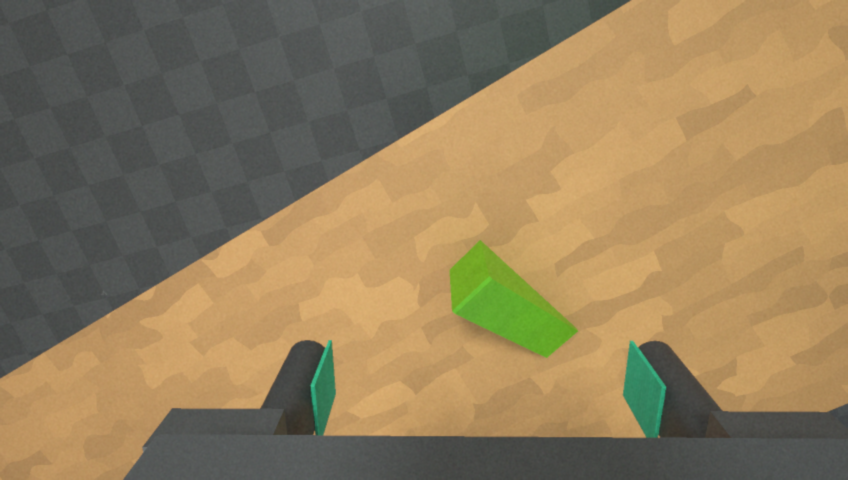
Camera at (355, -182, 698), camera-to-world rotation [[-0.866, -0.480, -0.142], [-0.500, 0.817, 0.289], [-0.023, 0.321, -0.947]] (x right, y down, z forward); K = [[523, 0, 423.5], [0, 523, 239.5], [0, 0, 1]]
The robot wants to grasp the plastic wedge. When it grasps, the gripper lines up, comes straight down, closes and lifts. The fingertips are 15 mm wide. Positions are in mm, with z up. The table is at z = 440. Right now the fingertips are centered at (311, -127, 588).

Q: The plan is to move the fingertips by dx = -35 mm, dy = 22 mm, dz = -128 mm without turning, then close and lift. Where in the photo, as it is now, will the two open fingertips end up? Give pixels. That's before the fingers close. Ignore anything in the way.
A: (424, 290) and (566, 290)

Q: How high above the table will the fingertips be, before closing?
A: 20 mm

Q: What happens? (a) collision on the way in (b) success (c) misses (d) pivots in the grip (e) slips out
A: b

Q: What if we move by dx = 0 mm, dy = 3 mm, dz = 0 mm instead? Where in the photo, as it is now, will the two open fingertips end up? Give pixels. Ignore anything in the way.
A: (329, 374) and (618, 375)

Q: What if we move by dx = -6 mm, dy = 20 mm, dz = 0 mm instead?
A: (319, 435) and (596, 437)

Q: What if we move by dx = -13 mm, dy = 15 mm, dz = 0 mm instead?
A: (354, 432) and (632, 434)

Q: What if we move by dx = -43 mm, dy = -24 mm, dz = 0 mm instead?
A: (536, 372) and (832, 373)

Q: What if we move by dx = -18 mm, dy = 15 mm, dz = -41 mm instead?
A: (386, 357) and (600, 357)

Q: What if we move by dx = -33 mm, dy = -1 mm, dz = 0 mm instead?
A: (454, 422) and (738, 423)
